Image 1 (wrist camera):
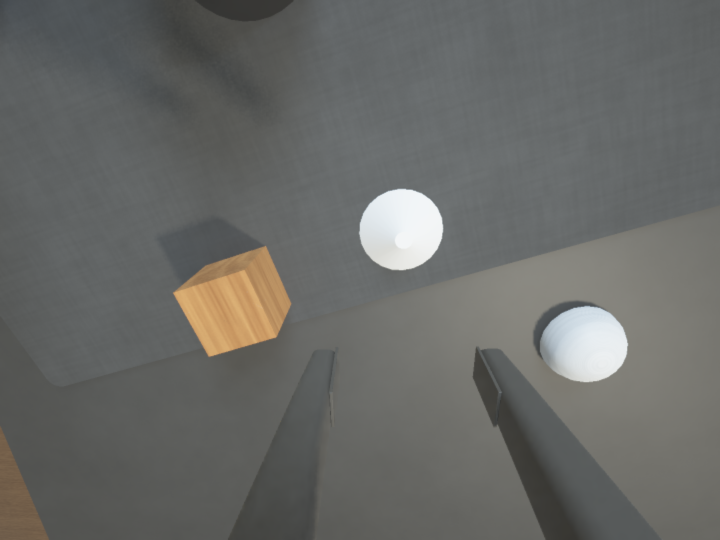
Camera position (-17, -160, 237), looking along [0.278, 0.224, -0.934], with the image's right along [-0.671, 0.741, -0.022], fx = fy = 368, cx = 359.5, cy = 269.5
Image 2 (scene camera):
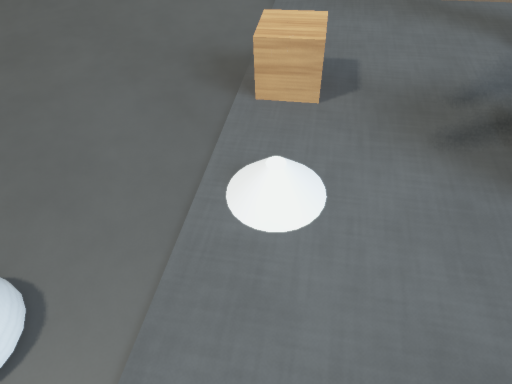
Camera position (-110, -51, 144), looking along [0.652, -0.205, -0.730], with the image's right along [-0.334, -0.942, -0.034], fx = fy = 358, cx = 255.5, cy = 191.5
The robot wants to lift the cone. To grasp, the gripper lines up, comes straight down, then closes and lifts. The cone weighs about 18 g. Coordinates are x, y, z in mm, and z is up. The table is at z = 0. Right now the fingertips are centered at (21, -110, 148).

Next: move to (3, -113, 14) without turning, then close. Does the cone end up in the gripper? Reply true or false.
false
